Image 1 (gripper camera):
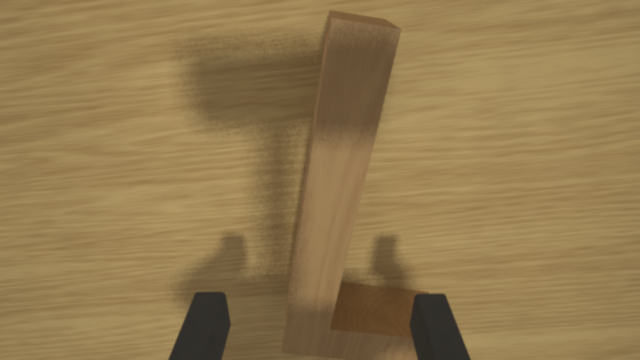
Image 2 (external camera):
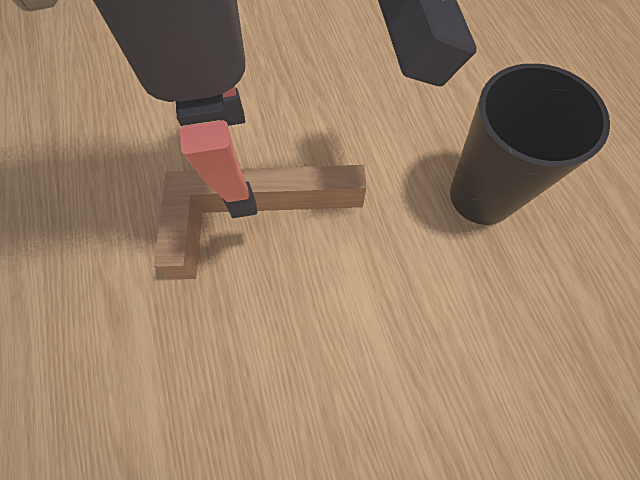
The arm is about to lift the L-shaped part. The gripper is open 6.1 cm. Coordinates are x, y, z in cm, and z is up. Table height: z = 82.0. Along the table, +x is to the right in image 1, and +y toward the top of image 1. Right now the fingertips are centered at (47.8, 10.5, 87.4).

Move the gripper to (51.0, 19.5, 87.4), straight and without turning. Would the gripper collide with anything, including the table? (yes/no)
no

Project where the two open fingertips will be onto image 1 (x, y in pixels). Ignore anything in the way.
(327, 13) and (614, 15)

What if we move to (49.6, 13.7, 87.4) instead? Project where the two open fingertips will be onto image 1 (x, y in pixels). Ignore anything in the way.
(278, 234) and (487, 235)

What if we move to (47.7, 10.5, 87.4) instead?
(225, 310) and (408, 311)
